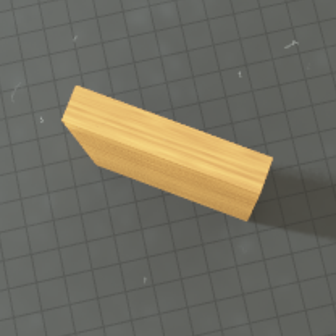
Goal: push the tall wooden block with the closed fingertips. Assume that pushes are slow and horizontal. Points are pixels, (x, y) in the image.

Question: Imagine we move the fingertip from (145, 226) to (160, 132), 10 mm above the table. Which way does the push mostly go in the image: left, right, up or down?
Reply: up

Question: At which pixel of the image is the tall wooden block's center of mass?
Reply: (172, 161)

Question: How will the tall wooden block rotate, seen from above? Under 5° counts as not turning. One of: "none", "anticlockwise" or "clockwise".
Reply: clockwise
